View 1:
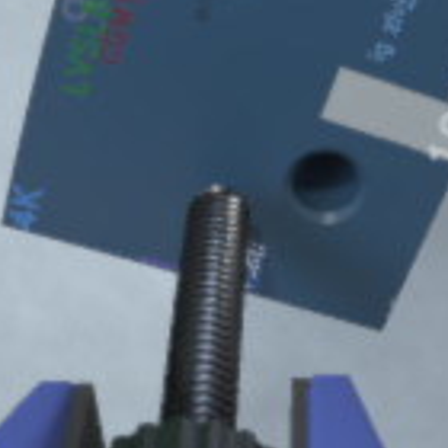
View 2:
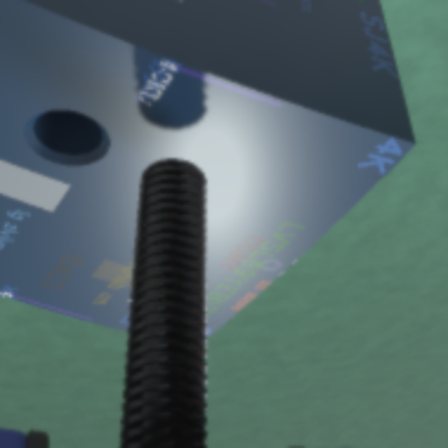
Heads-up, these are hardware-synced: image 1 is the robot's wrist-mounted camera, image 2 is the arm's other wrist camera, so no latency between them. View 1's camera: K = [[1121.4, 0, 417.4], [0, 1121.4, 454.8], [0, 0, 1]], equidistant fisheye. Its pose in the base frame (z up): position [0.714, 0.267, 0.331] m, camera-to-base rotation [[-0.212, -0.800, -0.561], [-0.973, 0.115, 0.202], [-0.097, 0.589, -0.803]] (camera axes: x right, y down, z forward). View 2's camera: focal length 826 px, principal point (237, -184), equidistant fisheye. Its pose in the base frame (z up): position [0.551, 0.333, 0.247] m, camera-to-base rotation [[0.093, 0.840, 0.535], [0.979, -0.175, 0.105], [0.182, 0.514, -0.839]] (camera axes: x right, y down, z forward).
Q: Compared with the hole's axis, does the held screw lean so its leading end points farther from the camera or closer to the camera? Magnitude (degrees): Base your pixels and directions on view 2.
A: farther, 6.3 degrees
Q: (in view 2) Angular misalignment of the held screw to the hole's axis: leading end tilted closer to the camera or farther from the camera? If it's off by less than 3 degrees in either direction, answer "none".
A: farther
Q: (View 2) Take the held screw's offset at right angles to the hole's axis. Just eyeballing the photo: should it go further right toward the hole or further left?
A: It should go further left.
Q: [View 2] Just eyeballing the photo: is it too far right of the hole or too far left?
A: It's too far right.
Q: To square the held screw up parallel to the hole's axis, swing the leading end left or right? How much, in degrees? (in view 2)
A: left, 0.7 degrees
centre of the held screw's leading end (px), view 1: (218, 211)
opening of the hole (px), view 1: (325, 186)
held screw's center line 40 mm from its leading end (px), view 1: (201, 387)
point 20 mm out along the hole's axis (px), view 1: (326, 247)
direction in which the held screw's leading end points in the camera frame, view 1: [-0.08, -0.72, 0.69]
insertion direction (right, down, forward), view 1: [-0.07, -0.64, 0.76]
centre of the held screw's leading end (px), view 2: (173, 179)
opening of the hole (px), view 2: (67, 138)
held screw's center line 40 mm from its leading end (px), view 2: (164, 414)
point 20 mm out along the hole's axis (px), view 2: (49, 244)
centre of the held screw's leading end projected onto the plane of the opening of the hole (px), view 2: (175, 147)
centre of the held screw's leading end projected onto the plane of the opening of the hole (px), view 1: (221, 192)
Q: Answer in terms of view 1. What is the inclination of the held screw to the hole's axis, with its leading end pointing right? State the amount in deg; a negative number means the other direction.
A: -1.3
